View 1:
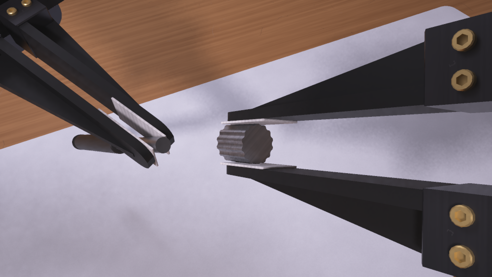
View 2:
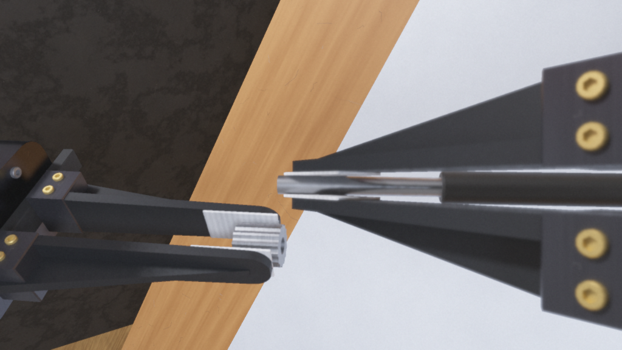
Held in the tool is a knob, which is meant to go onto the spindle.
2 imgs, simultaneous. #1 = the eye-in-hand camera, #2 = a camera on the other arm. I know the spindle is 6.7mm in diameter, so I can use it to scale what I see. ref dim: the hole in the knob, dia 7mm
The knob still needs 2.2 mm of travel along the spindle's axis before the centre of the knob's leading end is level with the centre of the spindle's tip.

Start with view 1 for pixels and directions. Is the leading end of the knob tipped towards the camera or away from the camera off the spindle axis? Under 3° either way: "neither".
neither
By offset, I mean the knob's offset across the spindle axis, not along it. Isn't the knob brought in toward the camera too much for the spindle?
No
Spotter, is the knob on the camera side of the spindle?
No
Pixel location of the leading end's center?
[232, 142]
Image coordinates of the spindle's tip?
[163, 145]
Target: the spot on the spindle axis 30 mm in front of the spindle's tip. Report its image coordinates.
[199, 146]
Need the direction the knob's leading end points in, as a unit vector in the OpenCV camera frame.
[-0.62, -0.03, 0.79]
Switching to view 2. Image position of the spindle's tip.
[278, 184]
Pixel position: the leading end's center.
[282, 245]
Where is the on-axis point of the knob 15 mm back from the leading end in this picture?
[246, 244]
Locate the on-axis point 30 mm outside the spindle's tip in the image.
[196, 183]
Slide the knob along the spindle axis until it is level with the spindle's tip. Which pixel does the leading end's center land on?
[288, 245]
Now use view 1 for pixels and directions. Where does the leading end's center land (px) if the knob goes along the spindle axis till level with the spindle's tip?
[229, 142]
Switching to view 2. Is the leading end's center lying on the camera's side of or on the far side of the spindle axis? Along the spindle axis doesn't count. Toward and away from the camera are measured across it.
far side
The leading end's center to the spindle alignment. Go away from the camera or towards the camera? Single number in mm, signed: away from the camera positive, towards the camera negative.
-23.6
